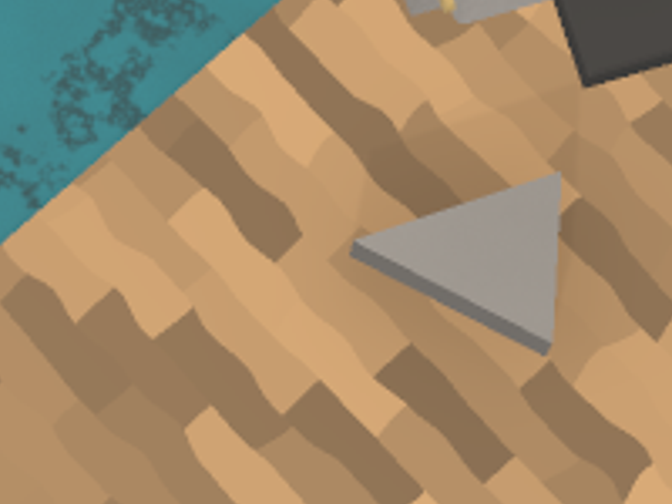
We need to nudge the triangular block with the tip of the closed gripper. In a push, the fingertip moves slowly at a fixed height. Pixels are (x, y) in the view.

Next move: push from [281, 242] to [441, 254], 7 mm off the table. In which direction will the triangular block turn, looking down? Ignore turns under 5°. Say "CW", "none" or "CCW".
none
